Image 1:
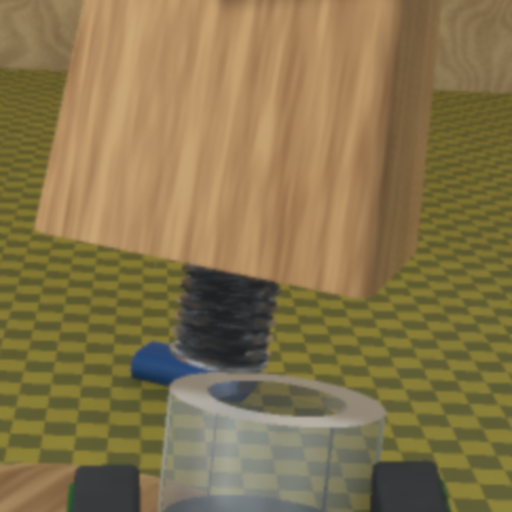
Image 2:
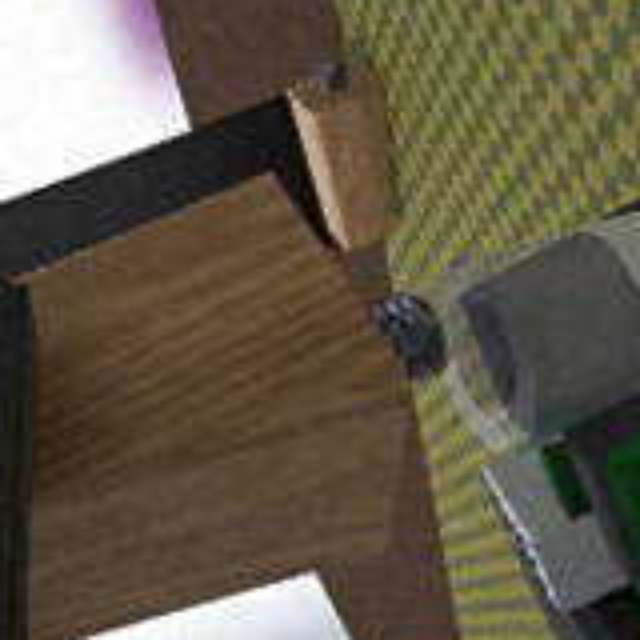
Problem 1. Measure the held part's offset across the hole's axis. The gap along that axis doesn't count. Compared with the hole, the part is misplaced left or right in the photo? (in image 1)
Left

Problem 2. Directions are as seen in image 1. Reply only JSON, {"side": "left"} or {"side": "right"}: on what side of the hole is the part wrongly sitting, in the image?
{"side": "left"}

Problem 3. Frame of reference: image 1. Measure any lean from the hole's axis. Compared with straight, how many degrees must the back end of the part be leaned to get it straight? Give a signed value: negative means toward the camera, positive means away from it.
+3.2°

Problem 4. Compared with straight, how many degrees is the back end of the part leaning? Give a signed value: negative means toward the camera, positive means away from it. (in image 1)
-3.2°

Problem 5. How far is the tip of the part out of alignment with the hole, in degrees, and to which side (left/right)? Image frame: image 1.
3.0 degrees, left

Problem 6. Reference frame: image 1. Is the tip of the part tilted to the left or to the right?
The tip is tilted to the left.

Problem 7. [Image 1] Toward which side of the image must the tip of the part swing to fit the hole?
Right
